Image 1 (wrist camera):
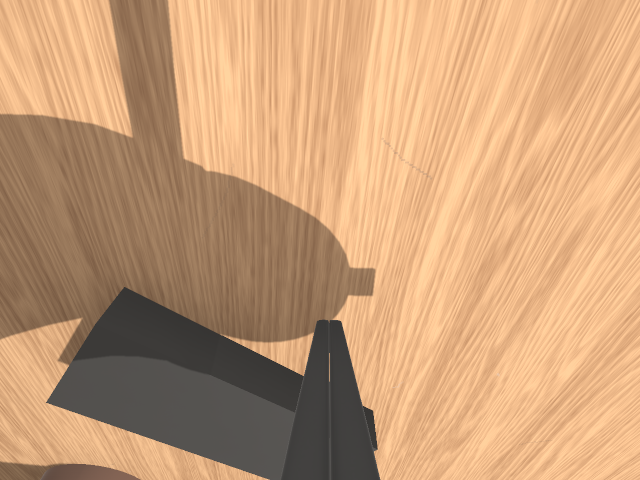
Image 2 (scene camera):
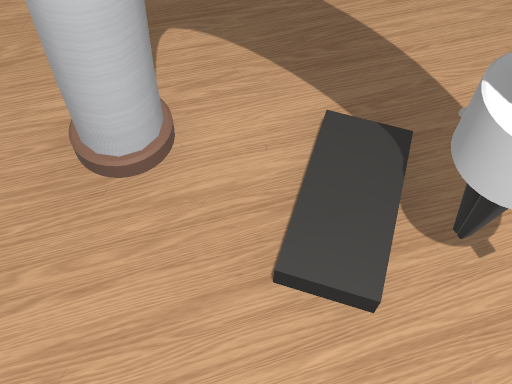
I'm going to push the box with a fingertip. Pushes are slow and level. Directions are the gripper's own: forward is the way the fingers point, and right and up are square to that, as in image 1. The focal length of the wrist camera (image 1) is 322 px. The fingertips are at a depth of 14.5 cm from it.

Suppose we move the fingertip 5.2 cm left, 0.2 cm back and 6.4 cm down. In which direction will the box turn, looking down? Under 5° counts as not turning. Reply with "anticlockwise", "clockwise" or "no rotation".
no rotation

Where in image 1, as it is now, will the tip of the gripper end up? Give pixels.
(236, 404)
